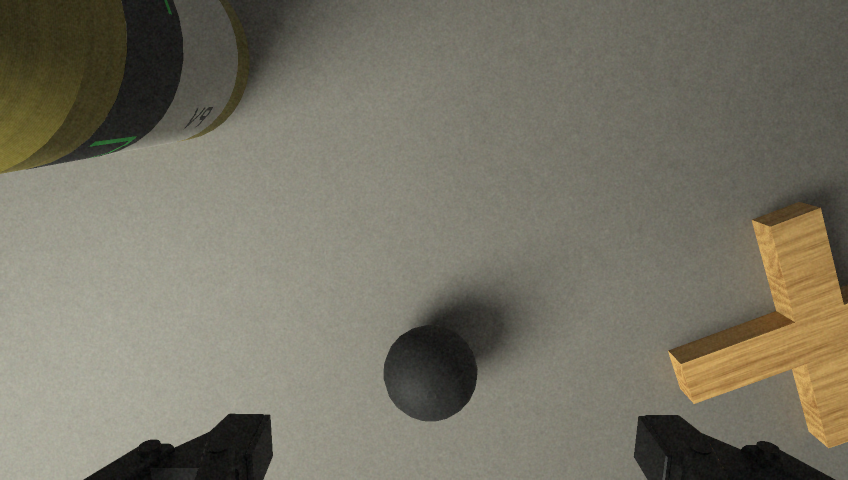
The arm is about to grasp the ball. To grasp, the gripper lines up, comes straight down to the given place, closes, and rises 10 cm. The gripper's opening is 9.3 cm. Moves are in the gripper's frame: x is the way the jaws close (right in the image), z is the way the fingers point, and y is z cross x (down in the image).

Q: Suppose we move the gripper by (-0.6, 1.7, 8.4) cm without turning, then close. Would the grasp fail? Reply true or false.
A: false

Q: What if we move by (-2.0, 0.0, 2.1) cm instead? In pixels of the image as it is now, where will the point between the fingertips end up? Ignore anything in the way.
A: (382, 394)

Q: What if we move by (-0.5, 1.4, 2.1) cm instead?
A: (433, 436)
